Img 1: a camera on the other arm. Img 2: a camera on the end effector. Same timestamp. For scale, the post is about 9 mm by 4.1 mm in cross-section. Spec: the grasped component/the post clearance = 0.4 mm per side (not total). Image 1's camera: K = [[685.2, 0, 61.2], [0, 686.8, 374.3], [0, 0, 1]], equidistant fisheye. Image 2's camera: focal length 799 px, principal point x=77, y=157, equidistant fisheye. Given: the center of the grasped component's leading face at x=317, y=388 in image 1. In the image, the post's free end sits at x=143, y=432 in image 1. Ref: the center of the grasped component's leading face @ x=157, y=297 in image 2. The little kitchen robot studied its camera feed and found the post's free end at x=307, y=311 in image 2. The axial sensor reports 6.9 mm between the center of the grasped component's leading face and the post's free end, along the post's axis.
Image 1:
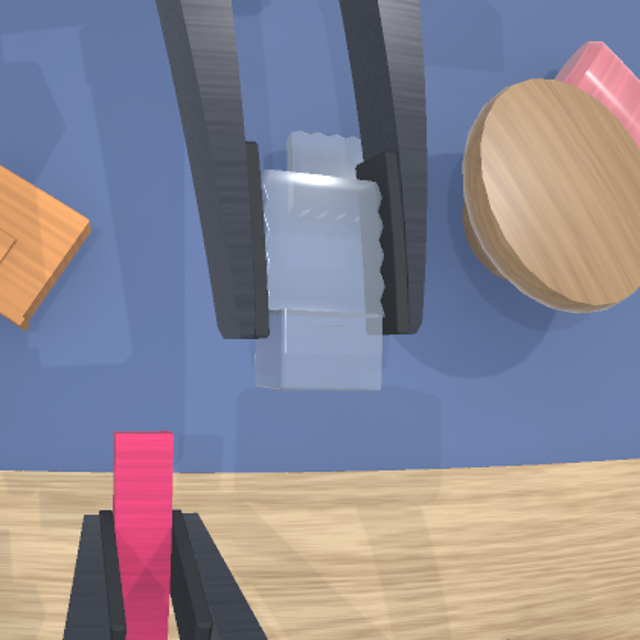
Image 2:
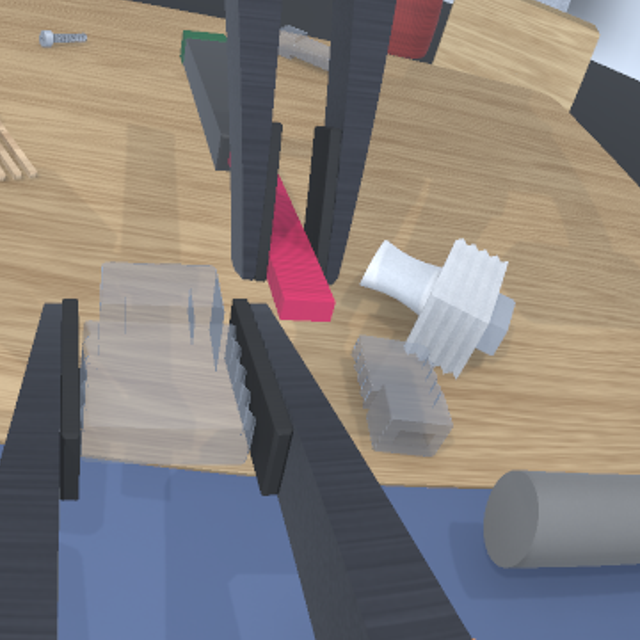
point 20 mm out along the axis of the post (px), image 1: x=143, y=303
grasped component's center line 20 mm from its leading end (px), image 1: x=318, y=259
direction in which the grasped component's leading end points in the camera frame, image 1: [-0.02, 1.00, 0.03]
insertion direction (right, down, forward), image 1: [0.00, 1.00, 0.02]
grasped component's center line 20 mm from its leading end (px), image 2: x=162, y=380
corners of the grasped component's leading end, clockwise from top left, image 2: x=101, y=260, x=216, y=264, x=208, y=331, x=99, y=327
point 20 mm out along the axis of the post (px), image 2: x=335, y=387
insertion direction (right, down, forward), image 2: [0.03, -0.40, 0.92]
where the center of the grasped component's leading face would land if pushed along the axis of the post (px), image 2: x=154, y=272
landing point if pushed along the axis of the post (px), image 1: x=316, y=433
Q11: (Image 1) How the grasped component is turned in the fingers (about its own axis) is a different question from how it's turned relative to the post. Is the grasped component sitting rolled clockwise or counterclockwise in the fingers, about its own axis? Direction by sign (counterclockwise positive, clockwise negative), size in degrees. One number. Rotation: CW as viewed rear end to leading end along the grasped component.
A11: 0
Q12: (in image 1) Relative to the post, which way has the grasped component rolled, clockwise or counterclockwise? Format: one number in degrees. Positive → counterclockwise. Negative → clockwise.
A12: 3
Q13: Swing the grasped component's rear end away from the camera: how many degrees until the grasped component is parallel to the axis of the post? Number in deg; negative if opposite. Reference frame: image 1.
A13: 0
